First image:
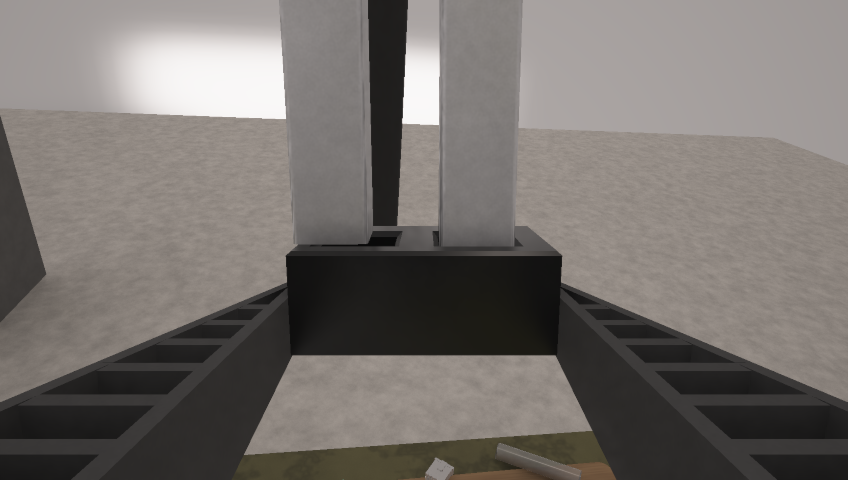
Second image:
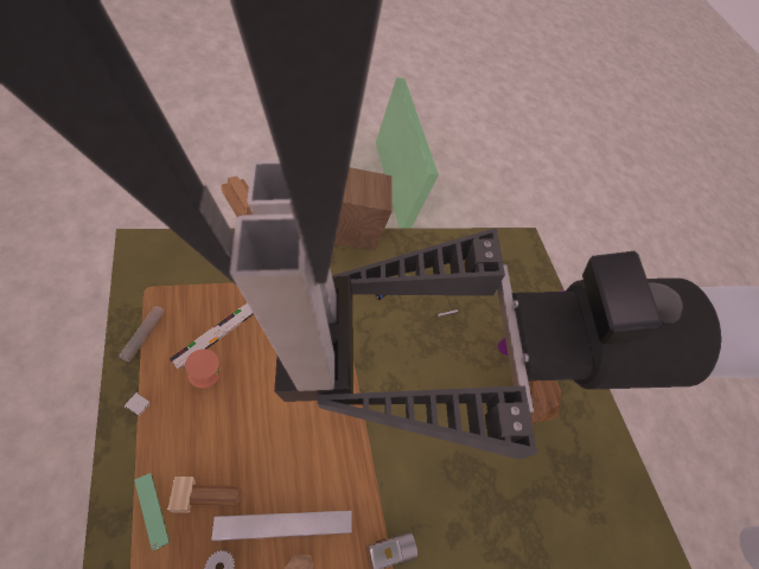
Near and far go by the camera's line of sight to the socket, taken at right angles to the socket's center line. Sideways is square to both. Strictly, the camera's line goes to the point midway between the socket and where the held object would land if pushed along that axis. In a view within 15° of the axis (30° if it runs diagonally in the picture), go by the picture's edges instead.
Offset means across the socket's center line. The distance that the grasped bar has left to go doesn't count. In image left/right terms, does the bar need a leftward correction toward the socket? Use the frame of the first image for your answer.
No

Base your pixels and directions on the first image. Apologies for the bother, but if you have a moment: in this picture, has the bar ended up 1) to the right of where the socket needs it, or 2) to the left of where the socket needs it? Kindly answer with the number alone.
2

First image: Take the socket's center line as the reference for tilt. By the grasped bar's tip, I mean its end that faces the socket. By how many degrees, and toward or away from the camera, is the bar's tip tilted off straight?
2.2 degrees, away from the camera.
